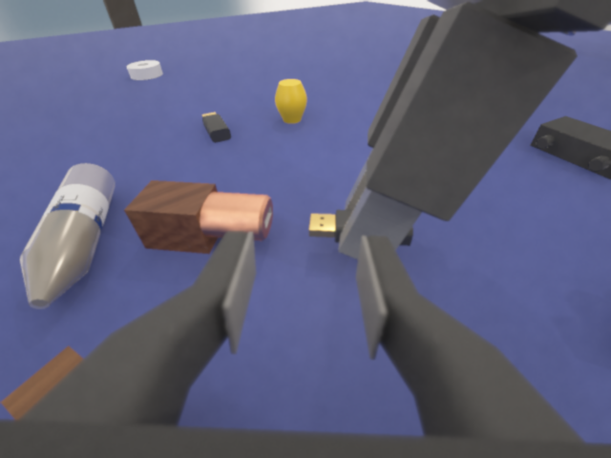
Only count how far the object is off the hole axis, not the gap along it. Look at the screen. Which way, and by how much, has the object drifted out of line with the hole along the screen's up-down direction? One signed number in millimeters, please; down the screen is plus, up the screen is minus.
+2.4 mm

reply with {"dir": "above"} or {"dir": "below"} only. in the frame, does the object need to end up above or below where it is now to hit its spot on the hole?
{"dir": "above"}
